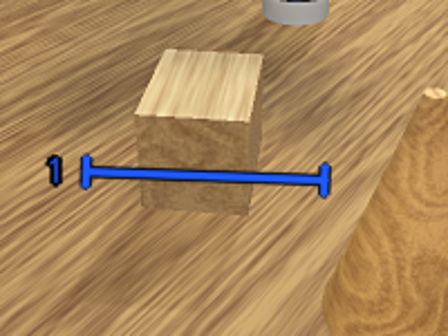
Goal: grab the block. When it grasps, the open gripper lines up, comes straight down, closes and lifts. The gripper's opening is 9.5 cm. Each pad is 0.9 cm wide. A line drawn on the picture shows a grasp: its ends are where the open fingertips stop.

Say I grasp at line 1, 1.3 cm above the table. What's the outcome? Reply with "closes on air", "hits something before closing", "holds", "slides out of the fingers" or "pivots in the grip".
holds
